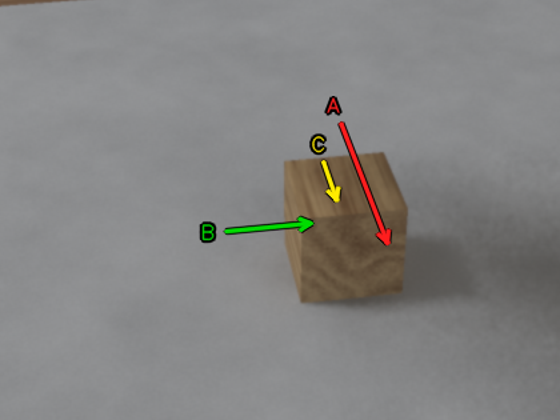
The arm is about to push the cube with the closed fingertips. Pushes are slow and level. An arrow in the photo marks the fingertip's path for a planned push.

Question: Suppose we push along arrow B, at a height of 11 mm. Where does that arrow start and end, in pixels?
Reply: From (226, 231) to (310, 223)

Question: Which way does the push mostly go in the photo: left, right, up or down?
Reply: right

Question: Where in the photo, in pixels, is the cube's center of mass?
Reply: (342, 226)

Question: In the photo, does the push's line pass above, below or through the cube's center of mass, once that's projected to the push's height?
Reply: Above it

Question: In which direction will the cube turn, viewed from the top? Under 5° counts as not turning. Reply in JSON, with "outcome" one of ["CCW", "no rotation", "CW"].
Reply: {"outcome": "CW"}
